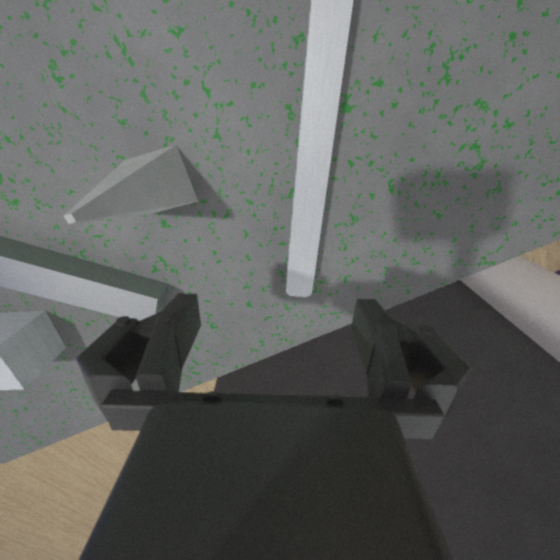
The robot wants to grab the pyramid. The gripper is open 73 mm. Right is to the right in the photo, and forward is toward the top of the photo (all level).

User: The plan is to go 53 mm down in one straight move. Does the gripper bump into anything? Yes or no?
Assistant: No
